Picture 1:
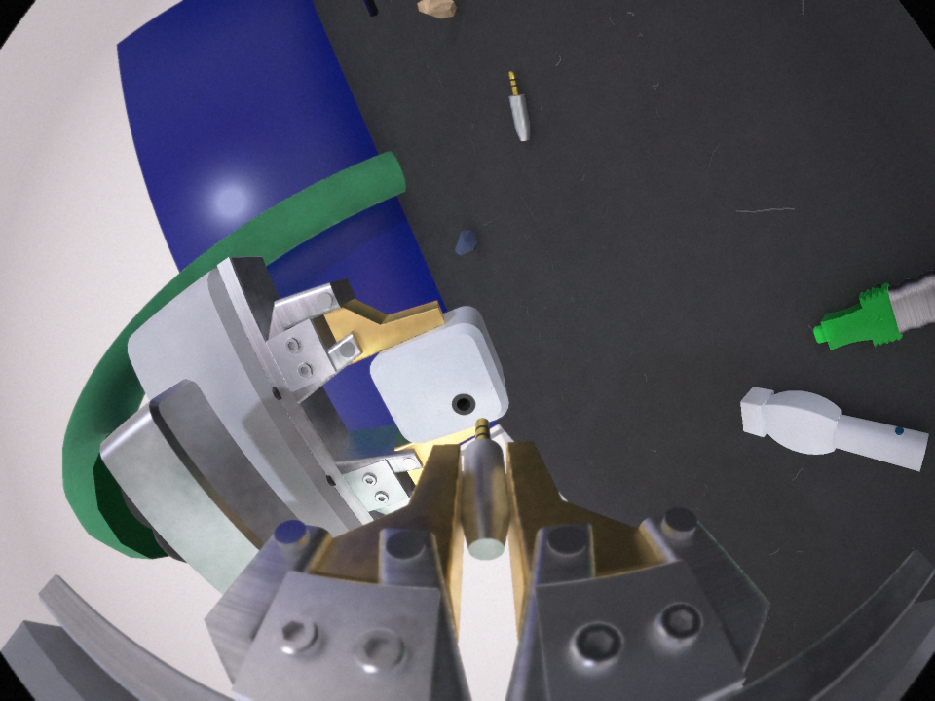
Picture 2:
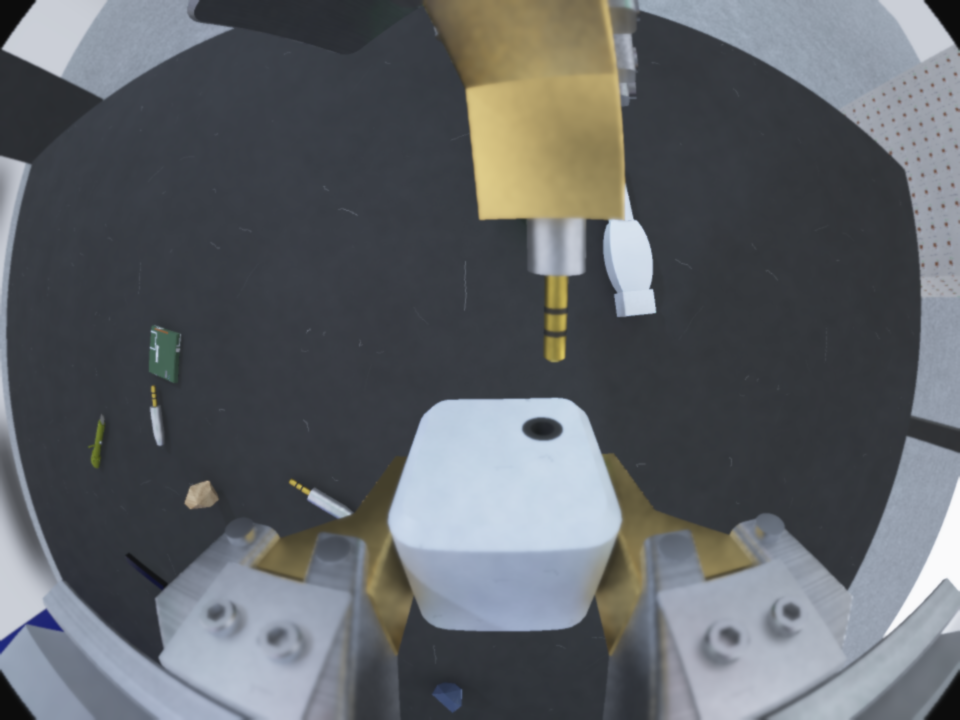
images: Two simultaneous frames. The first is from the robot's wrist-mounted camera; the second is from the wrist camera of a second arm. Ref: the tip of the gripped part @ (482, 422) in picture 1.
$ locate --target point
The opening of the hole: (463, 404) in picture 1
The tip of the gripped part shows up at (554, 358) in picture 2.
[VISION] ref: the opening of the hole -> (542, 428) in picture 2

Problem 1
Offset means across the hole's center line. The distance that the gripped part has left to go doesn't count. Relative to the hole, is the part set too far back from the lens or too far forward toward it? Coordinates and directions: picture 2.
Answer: Too far back from the lens, 4.8 mm.
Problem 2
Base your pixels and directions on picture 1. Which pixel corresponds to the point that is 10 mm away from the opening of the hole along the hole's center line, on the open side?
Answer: (462, 422)
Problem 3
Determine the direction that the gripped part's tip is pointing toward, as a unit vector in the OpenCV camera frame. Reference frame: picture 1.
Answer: [0.02, -0.30, 0.95]
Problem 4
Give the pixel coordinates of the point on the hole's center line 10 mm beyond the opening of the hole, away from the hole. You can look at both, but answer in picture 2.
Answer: (545, 372)
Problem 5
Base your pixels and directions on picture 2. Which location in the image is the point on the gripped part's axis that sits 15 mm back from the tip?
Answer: (556, 263)
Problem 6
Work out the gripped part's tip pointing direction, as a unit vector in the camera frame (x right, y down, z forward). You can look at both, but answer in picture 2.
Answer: [0.04, 0.91, 0.40]
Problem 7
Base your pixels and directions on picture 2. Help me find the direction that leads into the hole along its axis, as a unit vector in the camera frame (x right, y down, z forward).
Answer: [0.04, 0.91, 0.41]
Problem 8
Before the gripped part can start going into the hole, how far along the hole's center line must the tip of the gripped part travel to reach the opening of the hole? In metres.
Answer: 0.0100 m
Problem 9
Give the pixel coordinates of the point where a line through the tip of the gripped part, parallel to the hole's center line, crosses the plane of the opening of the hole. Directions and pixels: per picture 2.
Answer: (551, 412)
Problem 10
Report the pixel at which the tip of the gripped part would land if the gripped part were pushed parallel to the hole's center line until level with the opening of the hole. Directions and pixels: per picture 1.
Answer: (481, 404)
